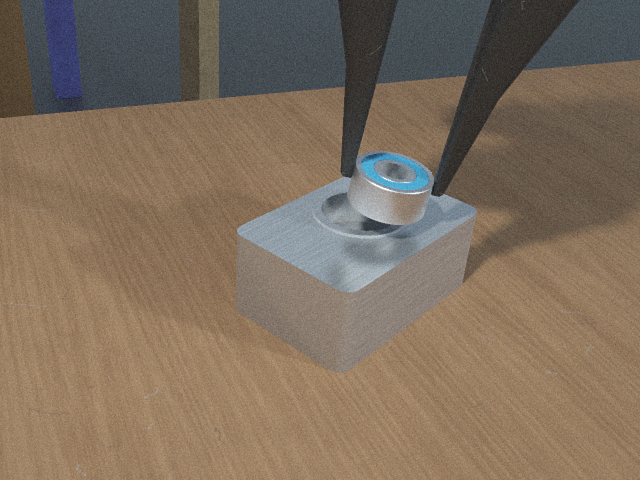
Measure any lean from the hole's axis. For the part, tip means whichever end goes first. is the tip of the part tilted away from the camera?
yes
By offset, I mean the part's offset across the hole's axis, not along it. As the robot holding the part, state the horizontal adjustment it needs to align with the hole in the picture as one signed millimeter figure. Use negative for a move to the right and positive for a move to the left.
+10.7 mm
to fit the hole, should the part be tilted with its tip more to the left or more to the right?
right
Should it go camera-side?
No.
